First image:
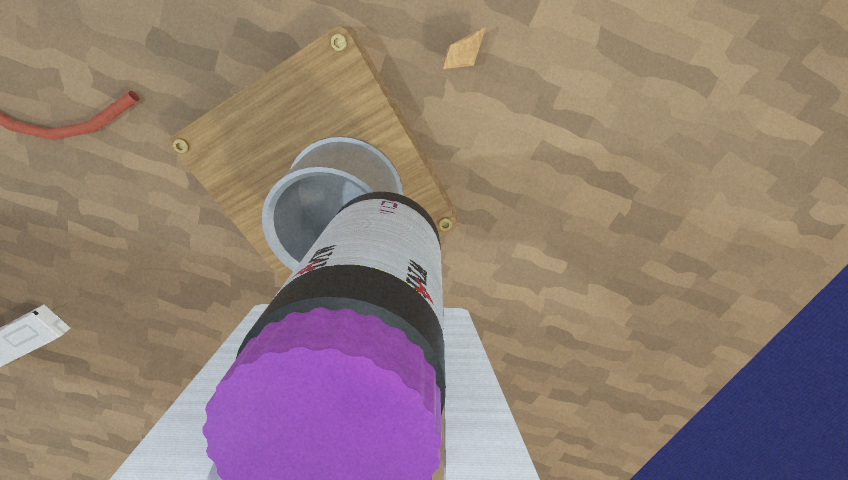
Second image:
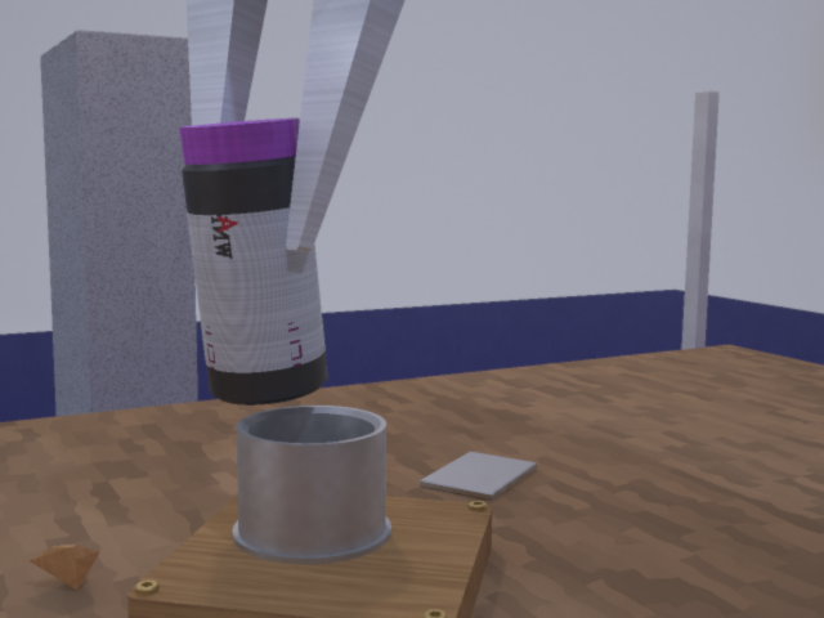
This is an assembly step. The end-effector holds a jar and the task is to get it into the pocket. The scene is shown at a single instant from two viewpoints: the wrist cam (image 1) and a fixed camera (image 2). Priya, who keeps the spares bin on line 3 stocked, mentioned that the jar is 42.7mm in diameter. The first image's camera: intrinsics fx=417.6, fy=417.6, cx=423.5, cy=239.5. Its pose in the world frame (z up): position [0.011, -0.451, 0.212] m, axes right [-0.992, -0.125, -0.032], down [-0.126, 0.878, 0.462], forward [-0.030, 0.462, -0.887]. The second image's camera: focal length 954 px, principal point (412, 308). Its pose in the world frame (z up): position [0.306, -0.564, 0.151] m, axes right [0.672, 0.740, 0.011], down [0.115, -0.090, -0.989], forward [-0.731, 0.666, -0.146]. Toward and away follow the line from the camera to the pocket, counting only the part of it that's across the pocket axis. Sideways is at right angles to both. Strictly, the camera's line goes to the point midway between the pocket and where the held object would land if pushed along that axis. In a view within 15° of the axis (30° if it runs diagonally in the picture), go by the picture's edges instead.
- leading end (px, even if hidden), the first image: (384, 244)
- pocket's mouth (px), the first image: (326, 229)
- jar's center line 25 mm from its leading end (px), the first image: (376, 272)
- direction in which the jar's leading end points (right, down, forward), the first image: [0.02, -0.35, 0.94]
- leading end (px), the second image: (269, 387)
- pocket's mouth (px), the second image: (312, 423)
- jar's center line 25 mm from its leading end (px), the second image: (262, 321)
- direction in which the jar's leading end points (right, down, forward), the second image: [0.07, 0.97, 0.23]
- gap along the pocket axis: 8.7 mm
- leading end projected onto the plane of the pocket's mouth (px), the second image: (270, 410)
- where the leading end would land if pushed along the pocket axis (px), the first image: (387, 234)
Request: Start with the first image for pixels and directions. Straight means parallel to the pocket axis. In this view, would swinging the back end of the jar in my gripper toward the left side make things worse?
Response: Yes
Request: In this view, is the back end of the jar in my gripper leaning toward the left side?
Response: Yes
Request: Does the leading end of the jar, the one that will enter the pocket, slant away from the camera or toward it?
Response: away
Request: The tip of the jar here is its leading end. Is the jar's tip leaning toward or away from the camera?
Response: It's leaning away from the camera.
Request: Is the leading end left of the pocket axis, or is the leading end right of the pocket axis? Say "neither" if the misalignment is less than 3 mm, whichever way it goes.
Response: right
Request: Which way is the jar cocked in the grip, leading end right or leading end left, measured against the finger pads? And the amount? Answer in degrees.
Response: 0 degrees
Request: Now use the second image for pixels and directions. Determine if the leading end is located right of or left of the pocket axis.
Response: left
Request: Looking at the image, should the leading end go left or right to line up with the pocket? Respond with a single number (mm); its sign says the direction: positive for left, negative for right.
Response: -14.8
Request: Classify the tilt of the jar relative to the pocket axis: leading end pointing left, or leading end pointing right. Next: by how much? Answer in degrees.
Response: 5 degrees right
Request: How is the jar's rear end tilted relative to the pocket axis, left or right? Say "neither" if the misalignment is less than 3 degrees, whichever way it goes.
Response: left
